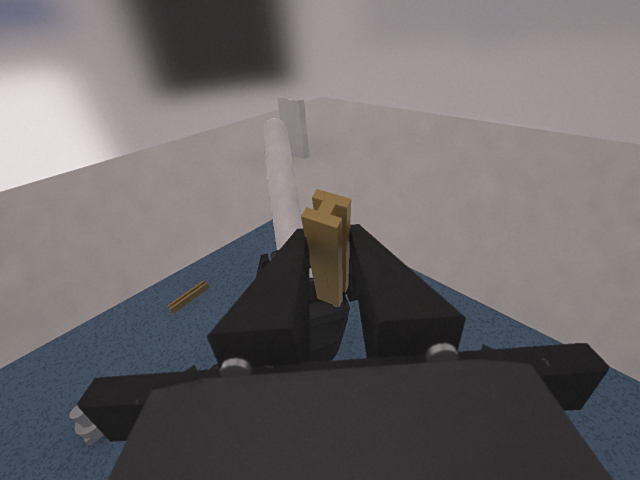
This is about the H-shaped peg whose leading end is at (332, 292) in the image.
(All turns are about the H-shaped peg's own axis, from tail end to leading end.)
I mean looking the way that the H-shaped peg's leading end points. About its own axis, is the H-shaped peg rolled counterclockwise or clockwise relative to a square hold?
clockwise
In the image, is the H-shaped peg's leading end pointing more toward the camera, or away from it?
away
